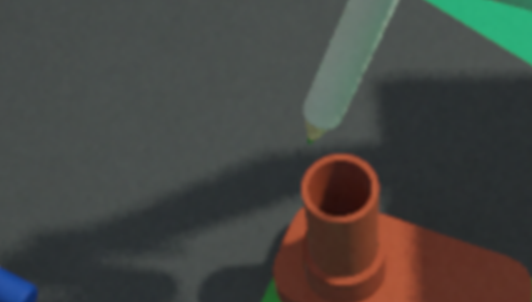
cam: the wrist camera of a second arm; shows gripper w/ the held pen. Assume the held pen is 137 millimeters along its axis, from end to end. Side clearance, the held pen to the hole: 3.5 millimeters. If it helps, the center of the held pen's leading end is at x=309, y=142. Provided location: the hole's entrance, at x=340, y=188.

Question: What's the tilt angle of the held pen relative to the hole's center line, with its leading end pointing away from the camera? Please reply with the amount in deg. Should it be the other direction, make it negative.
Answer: -4

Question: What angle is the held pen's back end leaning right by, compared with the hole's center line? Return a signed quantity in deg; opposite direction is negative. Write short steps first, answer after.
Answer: Leading end at x=309, y=142
50 mm back along its center line: x=367, y=13
If it were straight, that would be at x=297, y=26
The difference has a component of 71.5 px right
At about 4.73 px/mm, that's 71.5 / 4.73 = 15.1 mm
Its back end leans asin(15.1 / 50) = 18° that way, so its leading end points left
Final answer: 18

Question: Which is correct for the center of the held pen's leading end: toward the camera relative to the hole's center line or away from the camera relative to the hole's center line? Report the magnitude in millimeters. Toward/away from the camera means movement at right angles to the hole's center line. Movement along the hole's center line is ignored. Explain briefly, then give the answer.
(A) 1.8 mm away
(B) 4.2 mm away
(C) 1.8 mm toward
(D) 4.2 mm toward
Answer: Leading end at x=309, y=142, hole at x=340, y=188
Gap along the axis ≈ 17.4 mm
Pushed straight in, it lands at x=312, y=175
Its miss has a component of 14.7 px away from the camera
Scale that way ≈ 3.52 px/mm
Offset = 14.7 / 3.52 = 4.2 mm
Final answer: B
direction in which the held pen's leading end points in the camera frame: [-0.31, 0.55, 0.78]
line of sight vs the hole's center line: 27°
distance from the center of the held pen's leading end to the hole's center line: 7.8 mm
